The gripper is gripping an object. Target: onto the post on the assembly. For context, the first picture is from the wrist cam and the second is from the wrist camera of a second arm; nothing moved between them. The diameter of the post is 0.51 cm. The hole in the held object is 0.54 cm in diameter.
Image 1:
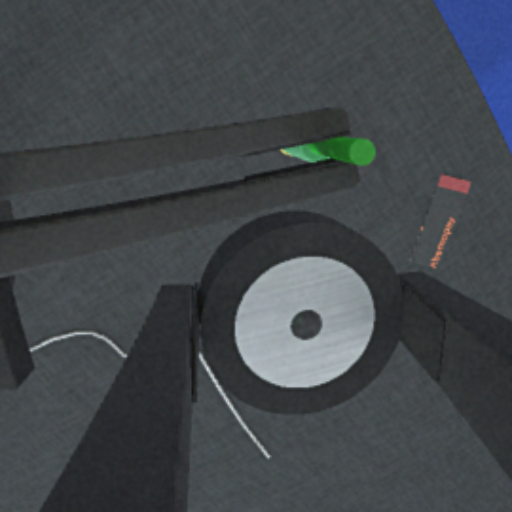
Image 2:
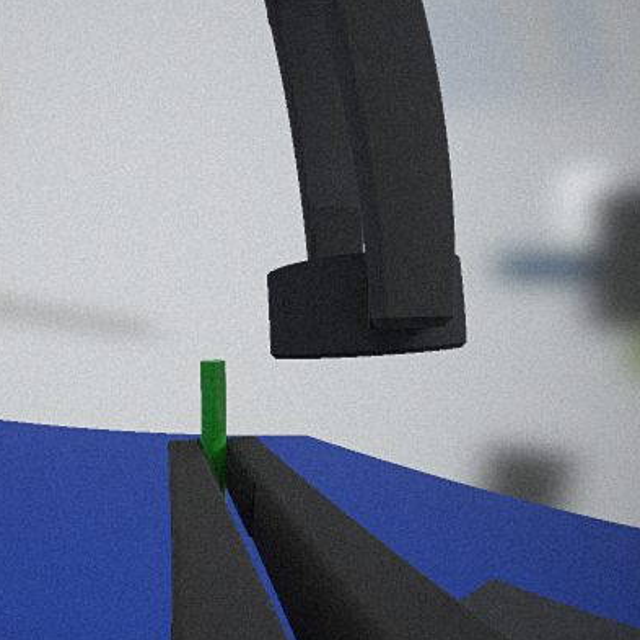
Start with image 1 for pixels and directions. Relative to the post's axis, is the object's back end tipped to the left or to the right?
Right

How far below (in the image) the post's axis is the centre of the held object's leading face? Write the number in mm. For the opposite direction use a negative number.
+28

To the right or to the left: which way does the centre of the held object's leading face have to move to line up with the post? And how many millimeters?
14 mm right
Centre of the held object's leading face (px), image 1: [289, 299]
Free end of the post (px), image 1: [362, 152]
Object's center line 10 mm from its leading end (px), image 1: [301, 316]
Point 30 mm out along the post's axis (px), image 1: [422, 162]
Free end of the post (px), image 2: [212, 360]
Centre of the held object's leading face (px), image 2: [368, 353]
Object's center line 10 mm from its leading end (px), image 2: [365, 294]
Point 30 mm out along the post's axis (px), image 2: [206, 211]
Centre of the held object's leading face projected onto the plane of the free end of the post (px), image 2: [368, 359]
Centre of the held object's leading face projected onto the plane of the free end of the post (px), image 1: [288, 297]
